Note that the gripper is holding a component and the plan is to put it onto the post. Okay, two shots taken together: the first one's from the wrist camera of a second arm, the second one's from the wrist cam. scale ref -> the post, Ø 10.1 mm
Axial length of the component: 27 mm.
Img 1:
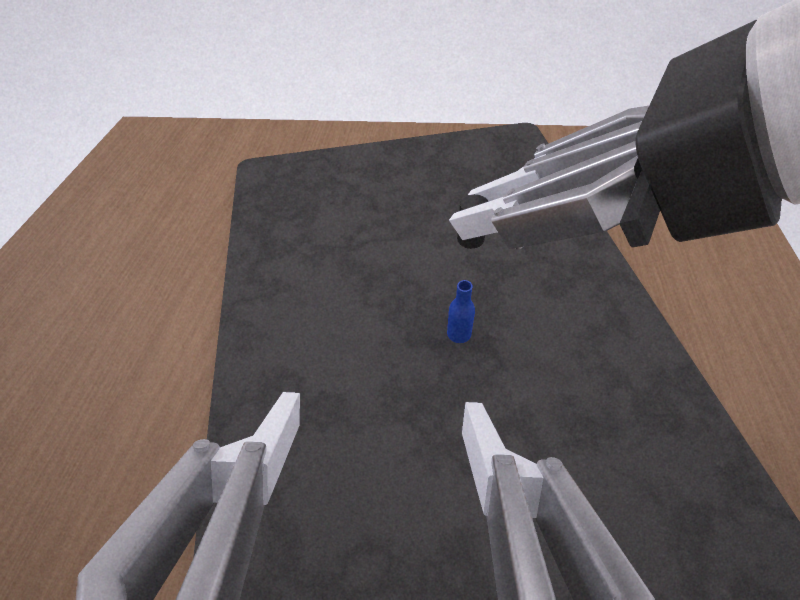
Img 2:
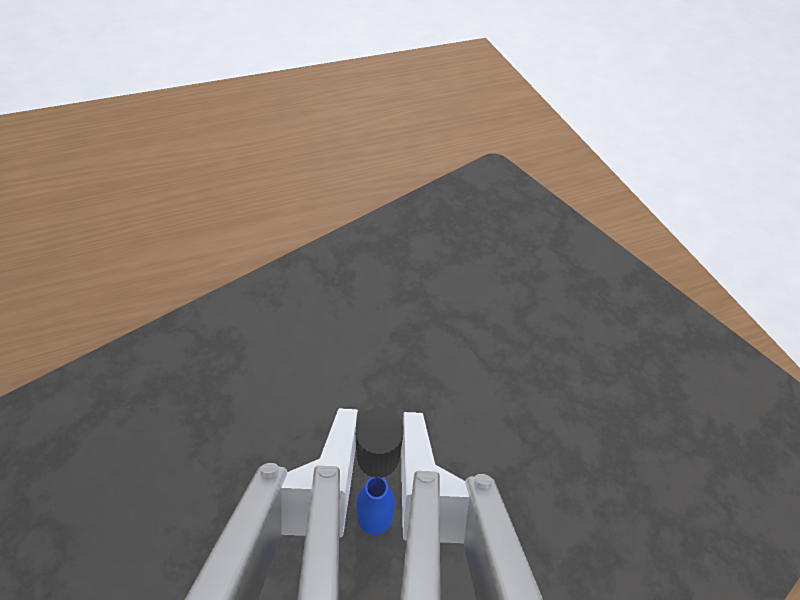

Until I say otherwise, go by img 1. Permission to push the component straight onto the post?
Yes. It's lined up and straight, so guide it straight on.
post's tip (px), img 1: (464, 285)
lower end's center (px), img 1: (470, 239)
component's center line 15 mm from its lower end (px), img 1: (472, 219)
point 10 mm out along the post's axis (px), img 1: (466, 276)
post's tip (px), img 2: (376, 487)
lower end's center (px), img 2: (378, 456)
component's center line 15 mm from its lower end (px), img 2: (379, 442)
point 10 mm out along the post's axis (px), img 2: (376, 480)
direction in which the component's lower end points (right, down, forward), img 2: [-0.05, 0.58, 0.81]
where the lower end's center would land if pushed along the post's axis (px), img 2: (376, 487)
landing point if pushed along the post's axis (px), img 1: (465, 285)
